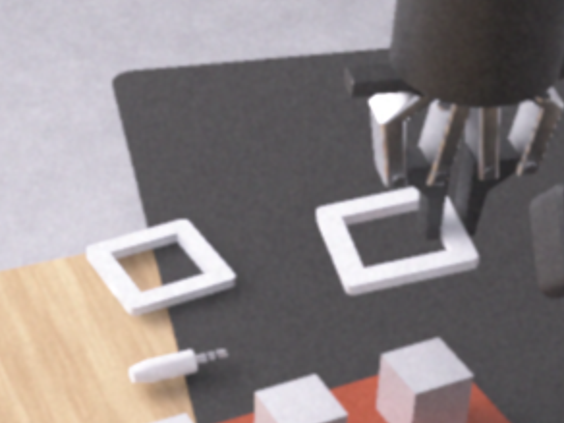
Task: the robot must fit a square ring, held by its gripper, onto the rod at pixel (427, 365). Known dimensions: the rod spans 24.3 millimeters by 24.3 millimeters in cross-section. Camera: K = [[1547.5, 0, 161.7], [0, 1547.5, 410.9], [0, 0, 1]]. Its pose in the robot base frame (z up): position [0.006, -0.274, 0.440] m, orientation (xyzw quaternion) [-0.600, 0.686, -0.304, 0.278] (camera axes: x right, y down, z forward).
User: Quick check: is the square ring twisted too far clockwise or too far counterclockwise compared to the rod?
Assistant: clockwise
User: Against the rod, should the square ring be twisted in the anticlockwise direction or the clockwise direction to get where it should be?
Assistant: anticlockwise
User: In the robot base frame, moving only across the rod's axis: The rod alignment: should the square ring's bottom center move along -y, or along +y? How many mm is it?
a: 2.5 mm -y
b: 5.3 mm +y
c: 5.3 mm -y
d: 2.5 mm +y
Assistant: c
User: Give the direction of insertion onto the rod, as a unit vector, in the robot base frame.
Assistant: [0.00, 0.00, -1.00]
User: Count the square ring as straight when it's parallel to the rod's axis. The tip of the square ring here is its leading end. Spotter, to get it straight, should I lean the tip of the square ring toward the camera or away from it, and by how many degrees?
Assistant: Toward the camera, 4.1°
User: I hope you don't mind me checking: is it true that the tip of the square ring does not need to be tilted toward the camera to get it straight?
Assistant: No
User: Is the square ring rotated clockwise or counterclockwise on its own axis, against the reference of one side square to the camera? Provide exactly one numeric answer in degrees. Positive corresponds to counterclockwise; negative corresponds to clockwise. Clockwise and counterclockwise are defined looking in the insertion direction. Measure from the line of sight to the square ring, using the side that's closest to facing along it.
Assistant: +14.3
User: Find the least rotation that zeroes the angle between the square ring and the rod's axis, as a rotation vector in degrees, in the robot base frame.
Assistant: [7, 2, 0]
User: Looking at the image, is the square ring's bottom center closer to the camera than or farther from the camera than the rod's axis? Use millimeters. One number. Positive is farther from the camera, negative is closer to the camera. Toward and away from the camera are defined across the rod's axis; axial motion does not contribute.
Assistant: +33.5
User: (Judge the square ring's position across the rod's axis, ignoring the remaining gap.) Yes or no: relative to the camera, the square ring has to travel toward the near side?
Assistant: Yes
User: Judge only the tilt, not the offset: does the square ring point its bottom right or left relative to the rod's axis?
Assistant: Right
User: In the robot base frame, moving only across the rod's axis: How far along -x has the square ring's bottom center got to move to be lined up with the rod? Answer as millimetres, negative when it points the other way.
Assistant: +37.0
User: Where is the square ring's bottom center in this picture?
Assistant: x=395, y=242
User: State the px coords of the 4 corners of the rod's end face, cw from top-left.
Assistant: x=381, y=354, x=438, y=337, x=473, y=375, x=415, y=393
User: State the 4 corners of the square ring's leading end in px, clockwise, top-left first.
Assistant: x=316, y=218, x=439, y=191, x=479, y=267, x=348, y=296
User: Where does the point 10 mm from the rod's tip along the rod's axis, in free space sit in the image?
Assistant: x=429, y=343
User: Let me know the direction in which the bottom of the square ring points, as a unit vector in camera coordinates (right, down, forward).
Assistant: [0.14, 0.71, 0.69]
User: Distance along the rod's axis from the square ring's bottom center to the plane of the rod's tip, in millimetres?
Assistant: 29.2 mm
